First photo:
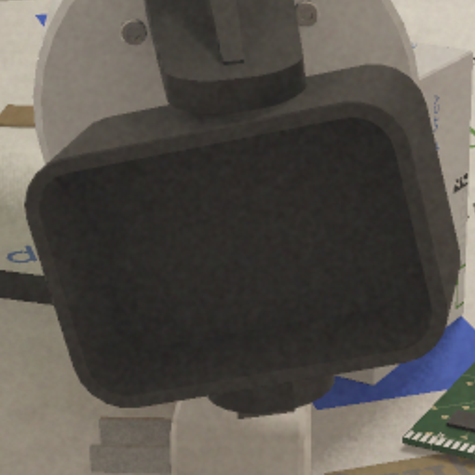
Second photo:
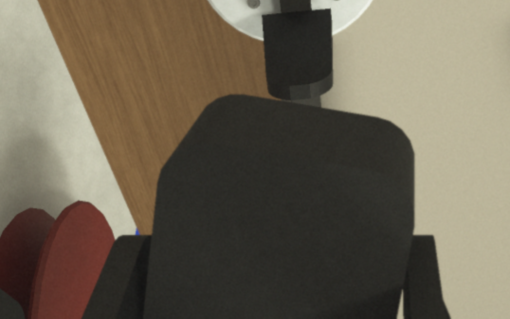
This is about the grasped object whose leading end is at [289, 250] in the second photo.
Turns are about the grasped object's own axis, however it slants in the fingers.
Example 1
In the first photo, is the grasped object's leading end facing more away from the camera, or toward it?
Toward
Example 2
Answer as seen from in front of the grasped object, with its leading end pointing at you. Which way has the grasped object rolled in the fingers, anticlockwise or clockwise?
Anticlockwise
